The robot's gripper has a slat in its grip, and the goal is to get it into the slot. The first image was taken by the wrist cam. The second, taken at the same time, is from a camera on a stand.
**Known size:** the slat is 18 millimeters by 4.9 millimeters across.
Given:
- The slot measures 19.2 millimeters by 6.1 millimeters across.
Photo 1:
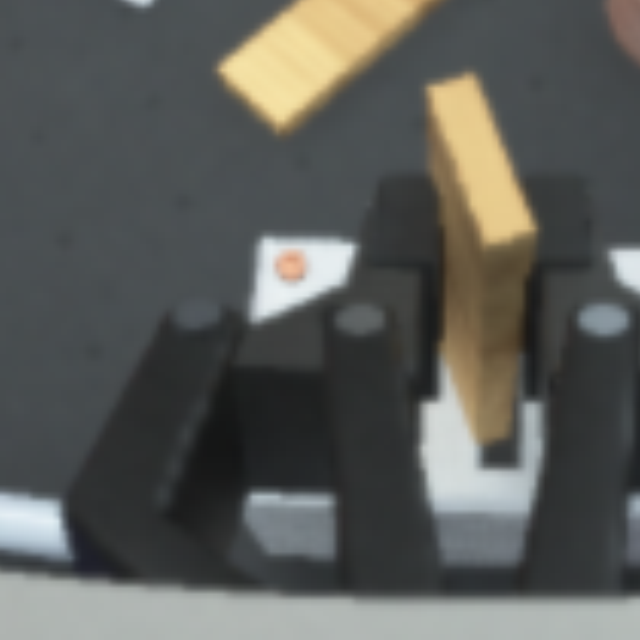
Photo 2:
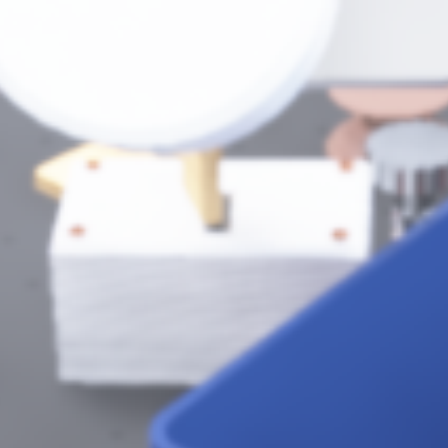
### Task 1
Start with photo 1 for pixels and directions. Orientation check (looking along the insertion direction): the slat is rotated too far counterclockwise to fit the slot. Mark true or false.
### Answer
True
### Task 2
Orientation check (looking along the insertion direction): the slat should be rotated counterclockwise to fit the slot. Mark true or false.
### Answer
False
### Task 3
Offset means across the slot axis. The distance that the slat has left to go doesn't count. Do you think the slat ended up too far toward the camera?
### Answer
No
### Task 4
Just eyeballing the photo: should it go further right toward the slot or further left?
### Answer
It should go further right.
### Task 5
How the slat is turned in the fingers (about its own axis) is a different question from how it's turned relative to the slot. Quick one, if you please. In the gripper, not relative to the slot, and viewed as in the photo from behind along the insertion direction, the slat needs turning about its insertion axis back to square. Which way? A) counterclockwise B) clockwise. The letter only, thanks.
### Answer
B
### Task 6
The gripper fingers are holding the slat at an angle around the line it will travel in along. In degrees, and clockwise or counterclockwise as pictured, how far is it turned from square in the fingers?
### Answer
19 degrees, counterclockwise
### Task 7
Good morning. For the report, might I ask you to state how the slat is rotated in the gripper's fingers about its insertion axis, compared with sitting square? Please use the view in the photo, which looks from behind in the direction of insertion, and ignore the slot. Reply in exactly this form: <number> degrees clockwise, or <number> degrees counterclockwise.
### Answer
19 degrees counterclockwise
